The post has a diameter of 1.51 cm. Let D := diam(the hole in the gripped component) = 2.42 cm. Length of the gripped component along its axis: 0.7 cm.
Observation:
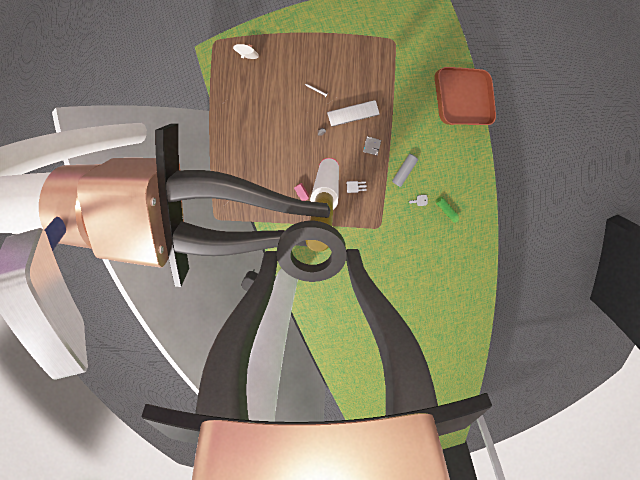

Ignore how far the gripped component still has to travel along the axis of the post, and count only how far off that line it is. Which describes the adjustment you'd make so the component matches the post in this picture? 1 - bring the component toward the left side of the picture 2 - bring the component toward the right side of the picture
2
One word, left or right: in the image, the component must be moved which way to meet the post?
right
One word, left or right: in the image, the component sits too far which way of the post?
left
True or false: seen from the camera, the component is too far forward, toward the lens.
False
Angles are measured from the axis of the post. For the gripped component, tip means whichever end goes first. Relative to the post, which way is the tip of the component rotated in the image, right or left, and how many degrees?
Left, 4 degrees
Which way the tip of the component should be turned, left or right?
It should be turned to the right.
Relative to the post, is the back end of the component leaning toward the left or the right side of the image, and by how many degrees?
Toward the right side, 4 degrees
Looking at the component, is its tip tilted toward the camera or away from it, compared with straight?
toward
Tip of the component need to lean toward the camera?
No
